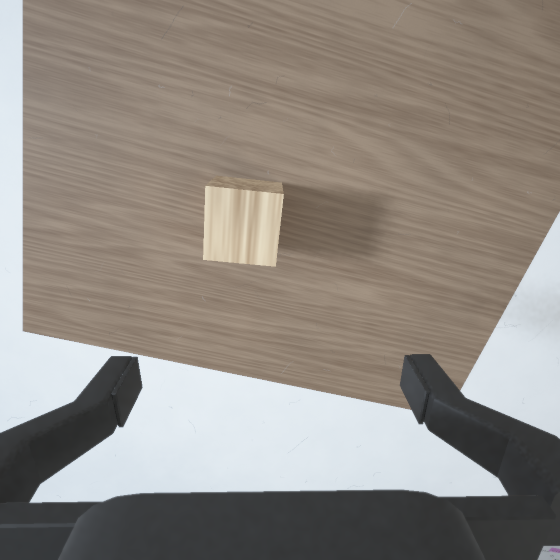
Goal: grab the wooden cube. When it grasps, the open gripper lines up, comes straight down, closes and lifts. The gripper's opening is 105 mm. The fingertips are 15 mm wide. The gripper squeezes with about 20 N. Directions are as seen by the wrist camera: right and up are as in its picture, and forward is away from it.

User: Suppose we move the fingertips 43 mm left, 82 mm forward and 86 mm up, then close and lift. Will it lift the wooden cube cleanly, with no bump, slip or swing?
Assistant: Yes

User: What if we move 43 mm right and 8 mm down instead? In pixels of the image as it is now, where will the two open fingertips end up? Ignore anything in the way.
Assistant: (249, 391) and (508, 389)
